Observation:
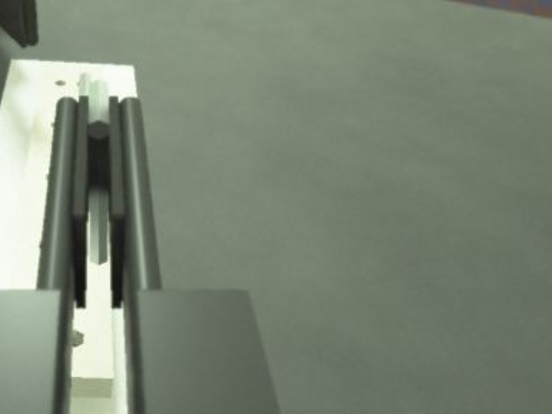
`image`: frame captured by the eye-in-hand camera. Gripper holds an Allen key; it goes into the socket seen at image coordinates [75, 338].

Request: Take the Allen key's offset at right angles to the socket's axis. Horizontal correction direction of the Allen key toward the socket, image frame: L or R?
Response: L
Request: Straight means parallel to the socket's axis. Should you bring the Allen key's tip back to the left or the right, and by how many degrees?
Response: The left, 4°
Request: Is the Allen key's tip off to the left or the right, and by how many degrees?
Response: The right, 4°
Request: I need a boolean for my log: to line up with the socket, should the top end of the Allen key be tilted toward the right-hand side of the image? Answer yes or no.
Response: yes
